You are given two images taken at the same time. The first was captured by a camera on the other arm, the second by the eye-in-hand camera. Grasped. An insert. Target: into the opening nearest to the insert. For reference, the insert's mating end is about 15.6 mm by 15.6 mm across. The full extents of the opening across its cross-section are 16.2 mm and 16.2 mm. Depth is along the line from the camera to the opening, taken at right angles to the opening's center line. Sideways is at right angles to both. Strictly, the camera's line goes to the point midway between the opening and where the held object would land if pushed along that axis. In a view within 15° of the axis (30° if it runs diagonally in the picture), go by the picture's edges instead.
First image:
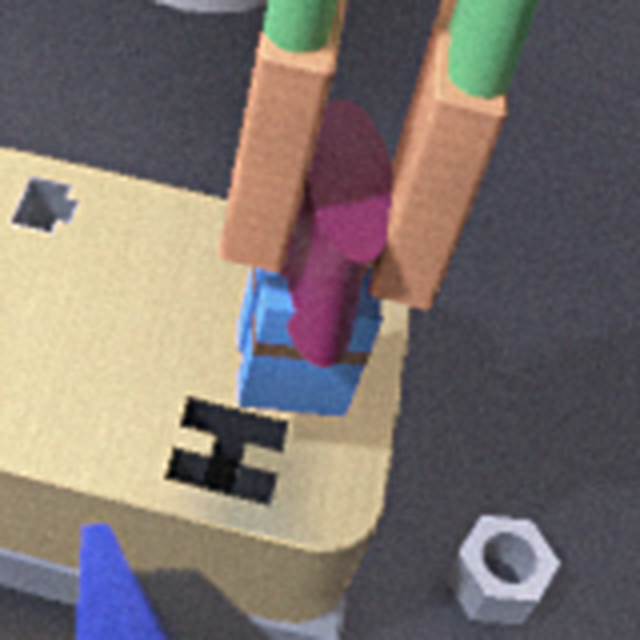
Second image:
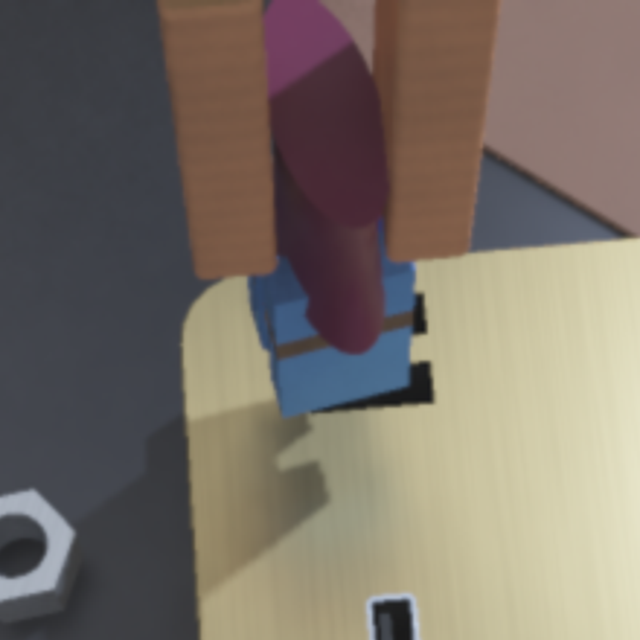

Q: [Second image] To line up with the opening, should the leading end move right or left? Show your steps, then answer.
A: Leading end at (328, 350), opening at (367, 352)
Gap along the axis ≈ 12.8 mm
Pushed straight in, it lands at (328, 404)
Its miss has a component of 38.2 px left
Scale that way ≈ 7.7 px/mm
Offset = 38.2 / 7.7 = 5.0 mm
So: Right
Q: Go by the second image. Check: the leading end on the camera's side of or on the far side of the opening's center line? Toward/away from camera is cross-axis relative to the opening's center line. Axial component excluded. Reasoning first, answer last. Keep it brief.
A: The second image: leading end at (328, 350), opening at (367, 352)
The first image: leading end at (290, 370), opening at (228, 449)
Let g be the gap along the axis, d the offset away from the second image's camera, and s the offset to the right in the second image
s ≈ -5.0 mm
In the second image it looks 0.2 mm out along the axis: 0.52 g + 0.85 d + 0.02 s = 0.2
In the first image it looks 13.4 mm out along the axis: 0.6 g - 0.8 d + 0.06 s = 13.4
Solving: g = 12.8 mm, d = -7.5 mm
So: Camera's side
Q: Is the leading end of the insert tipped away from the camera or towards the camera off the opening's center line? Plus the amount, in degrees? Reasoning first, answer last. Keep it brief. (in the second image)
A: If it were straight, the insert would be seen about 32° from end-on
It's seen about 34° from end-on
Its back end leans 34 - 32 = 2° away from the camera, so its leading end points towards the camera
So: Towards, 2 degrees
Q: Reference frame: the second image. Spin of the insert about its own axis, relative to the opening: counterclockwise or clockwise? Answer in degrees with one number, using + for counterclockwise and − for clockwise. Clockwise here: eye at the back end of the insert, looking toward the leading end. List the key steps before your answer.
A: Across its leading end, its midline runs from (269, 365) to (387, 335)
Matched to the opening, that would run from (267, 355) to (389, 344)
So it's rolled about 11° counterclockwise
So: 11
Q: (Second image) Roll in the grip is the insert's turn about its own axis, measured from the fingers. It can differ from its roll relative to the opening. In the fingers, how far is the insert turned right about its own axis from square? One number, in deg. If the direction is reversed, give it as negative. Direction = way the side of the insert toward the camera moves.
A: 11
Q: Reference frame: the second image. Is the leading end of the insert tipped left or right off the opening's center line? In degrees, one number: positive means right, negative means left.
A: 1
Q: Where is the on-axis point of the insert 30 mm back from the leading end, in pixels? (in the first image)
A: (334, 229)
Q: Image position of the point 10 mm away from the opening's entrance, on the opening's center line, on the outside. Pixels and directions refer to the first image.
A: (239, 409)
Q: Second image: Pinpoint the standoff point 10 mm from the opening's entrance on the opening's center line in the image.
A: (369, 308)
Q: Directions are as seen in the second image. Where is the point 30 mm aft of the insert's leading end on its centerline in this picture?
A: (325, 178)
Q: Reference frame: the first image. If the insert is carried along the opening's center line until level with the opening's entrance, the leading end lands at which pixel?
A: (273, 423)
